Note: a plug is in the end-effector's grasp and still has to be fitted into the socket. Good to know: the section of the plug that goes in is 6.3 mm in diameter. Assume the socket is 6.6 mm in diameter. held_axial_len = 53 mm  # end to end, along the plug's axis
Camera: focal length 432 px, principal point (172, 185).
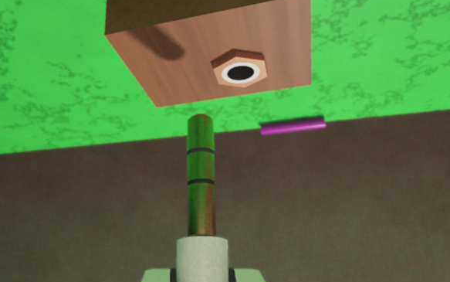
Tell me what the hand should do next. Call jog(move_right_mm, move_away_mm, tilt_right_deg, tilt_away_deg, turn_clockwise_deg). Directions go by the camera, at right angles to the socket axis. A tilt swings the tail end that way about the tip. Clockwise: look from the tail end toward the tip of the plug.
jog(10.1, -2.1, 0, 0, 0)
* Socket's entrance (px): (240, 73)
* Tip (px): (200, 117)
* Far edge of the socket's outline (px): (240, 80)
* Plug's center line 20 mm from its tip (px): (201, 197)
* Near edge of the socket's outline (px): (240, 65)
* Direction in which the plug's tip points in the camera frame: [0.01, -0.95, 0.31]
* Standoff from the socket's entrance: 10.3 mm
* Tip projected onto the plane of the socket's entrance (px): (199, 80)
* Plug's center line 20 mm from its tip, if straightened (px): (201, 197)
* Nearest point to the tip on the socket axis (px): (242, 111)
